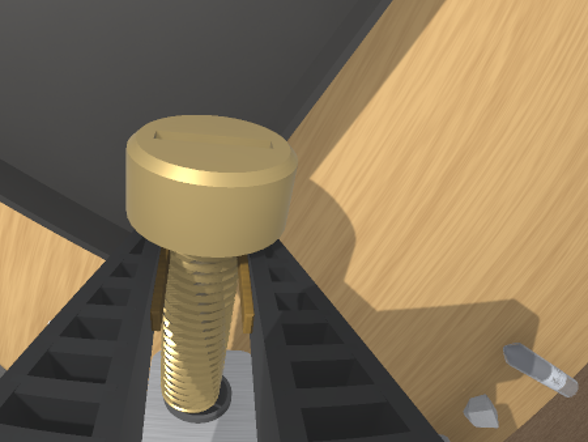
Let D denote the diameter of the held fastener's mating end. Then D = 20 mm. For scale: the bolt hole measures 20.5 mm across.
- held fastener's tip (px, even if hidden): [190, 390]
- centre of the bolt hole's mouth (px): [197, 391]
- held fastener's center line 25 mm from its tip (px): [194, 341]
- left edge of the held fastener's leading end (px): [162, 388]
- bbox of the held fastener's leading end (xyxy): [162, 370, 216, 412]
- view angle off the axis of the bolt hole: 37.8°
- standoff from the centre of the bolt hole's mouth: 0.002 m
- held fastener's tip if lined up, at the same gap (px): [197, 388]
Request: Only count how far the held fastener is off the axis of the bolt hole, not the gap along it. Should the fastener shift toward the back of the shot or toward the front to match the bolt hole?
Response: Toward the back
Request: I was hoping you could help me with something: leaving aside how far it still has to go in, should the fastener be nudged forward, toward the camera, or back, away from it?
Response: back
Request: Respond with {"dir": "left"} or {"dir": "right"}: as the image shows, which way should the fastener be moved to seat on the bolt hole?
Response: {"dir": "right"}
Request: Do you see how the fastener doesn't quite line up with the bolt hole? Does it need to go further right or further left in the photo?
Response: It needs to go further right.
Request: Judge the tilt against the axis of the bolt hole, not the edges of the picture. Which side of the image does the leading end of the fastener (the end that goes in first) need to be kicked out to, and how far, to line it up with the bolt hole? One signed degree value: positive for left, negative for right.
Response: -2.5°
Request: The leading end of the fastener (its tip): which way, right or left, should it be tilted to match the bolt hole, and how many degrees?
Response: Right, 2.5°
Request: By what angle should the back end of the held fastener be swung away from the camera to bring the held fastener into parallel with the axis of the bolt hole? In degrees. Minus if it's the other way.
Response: 1.3
